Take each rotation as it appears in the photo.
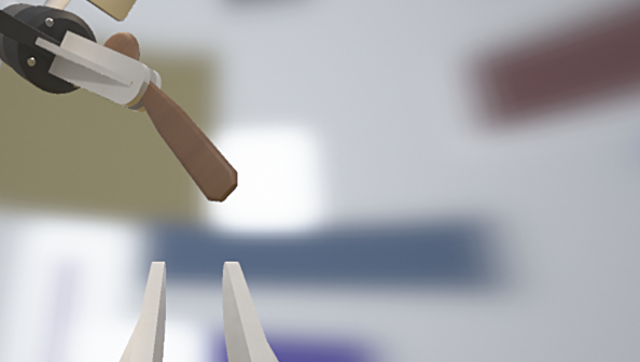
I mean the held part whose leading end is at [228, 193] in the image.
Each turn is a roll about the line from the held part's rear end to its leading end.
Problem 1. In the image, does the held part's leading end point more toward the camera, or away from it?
Toward
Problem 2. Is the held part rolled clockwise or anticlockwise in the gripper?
Clockwise
